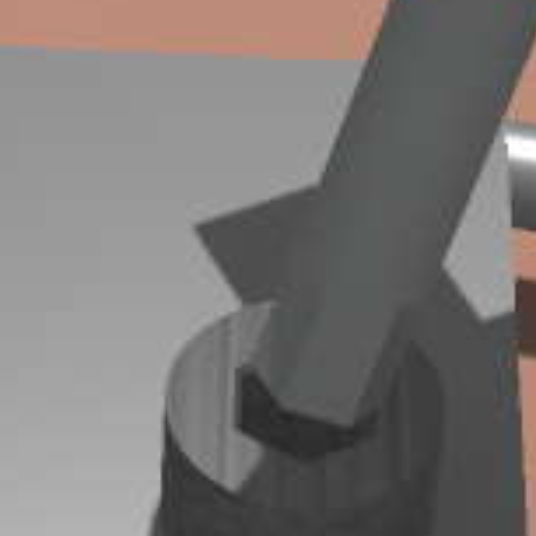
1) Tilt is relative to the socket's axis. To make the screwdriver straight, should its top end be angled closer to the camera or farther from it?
It should be angled closer to the camera.
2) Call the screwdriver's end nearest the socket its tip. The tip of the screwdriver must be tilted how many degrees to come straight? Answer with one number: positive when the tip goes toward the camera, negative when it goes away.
-15°
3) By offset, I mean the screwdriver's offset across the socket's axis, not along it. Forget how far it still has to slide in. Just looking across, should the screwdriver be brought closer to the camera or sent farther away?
farther away
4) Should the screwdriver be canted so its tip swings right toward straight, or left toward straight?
Right
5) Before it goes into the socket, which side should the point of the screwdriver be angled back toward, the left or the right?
It should be angled back toward the right.
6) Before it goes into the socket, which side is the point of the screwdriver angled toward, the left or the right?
It's angled toward the left.
